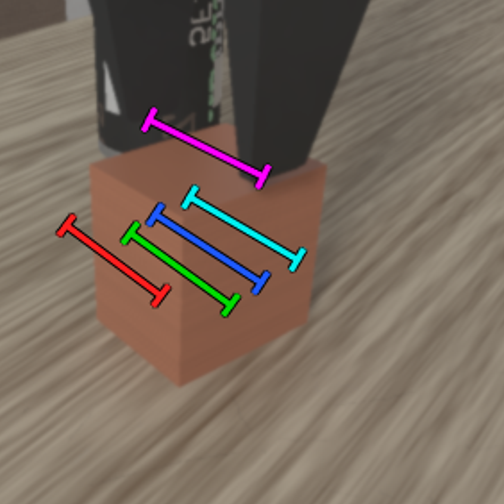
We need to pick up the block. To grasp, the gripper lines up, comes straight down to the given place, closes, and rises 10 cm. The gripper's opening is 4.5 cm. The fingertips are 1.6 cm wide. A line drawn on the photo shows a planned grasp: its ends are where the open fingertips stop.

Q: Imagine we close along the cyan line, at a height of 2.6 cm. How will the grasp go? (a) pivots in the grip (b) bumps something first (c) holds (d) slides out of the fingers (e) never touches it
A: c
